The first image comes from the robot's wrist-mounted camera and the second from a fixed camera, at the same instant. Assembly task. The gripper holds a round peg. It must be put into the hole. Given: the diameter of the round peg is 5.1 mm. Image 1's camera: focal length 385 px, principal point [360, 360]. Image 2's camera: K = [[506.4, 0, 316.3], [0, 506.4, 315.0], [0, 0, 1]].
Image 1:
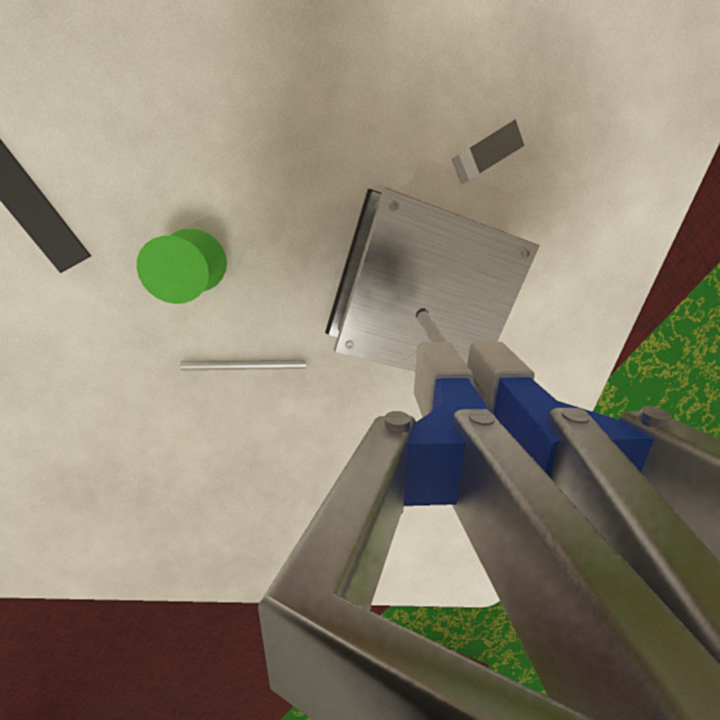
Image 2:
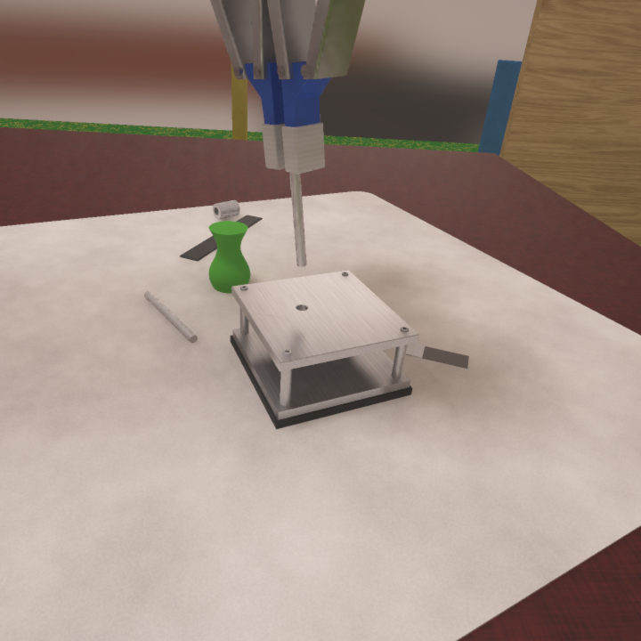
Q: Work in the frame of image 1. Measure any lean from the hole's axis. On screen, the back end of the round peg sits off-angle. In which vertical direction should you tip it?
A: Up
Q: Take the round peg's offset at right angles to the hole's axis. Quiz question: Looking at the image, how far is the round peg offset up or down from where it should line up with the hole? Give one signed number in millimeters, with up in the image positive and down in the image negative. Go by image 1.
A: +4 mm
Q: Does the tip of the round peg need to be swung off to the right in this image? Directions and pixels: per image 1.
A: No.
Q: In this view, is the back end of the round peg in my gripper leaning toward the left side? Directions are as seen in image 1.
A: Yes
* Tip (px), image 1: [423, 317]
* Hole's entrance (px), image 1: [422, 314]
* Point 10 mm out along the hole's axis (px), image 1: [429, 320]
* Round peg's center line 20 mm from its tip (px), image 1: [434, 334]
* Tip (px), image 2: [301, 264]
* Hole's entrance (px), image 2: [301, 307]
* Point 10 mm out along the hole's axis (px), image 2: [302, 290]
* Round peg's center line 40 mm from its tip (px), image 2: [295, 186]
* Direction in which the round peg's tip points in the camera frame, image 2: [0.06, 0.88, 0.47]
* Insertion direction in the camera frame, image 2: [-0.06, 0.86, 0.50]
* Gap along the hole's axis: 21 mm
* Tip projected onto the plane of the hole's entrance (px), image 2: [299, 300]
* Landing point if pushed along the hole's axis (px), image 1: [409, 306]
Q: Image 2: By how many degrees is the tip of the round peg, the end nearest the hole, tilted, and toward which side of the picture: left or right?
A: 7° to the right
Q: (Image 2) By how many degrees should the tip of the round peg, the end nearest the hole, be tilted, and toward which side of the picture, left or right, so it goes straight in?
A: 7° to the left
